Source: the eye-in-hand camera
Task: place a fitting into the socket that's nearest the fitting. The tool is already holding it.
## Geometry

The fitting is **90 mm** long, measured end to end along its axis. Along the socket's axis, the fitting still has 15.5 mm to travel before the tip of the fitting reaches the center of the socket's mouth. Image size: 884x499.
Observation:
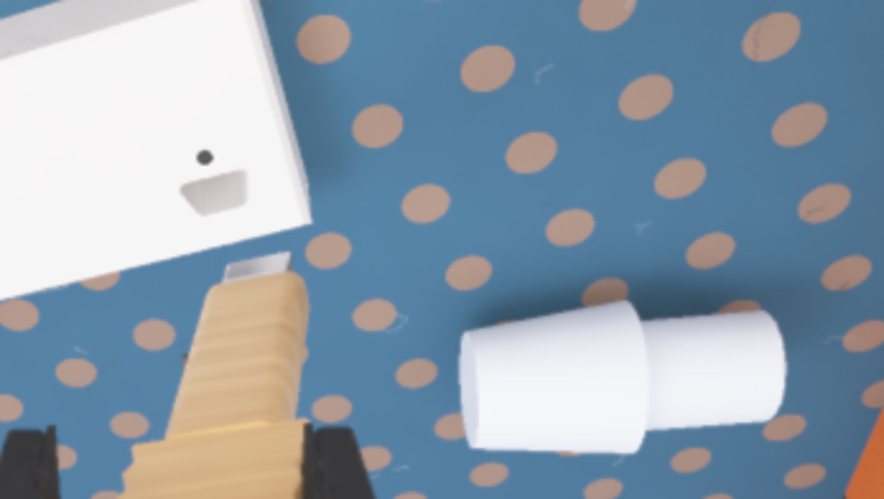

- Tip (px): x=263, y=275

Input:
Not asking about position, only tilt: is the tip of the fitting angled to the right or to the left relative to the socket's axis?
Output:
Right

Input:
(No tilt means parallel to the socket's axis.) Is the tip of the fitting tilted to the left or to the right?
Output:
The tip is tilted to the right.

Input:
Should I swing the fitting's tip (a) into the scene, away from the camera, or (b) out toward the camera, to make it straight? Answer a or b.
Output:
b

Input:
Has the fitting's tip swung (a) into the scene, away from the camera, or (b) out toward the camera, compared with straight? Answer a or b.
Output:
a

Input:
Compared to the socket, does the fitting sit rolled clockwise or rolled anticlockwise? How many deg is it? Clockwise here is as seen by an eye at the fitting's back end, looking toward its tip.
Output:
Clockwise, 1°
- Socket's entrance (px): x=217, y=195
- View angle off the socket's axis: 38°
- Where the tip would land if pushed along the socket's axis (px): x=257, y=186

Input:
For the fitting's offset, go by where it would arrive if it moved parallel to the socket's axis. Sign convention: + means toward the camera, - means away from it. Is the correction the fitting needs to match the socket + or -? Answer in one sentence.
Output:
The correction is -.
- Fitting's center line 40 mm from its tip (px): x=223, y=461
